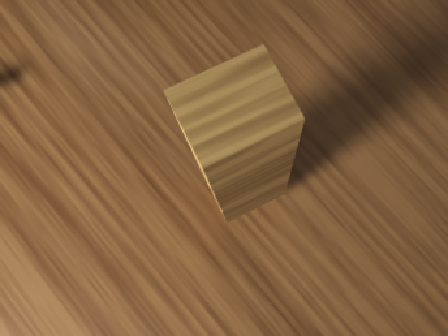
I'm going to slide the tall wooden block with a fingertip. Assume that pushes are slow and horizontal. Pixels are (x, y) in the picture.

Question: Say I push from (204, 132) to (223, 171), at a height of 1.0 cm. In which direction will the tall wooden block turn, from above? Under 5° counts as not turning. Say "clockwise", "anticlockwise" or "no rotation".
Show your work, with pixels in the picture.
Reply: In the picture, it goes mostly down.
The center of mass is at (240, 156). Projected to the push's height, it's at (243, 181).
The push's line passes left of the center of mass.
Pushing down, left of the center of mass, turns it counterclockwise.
Answer: anticlockwise
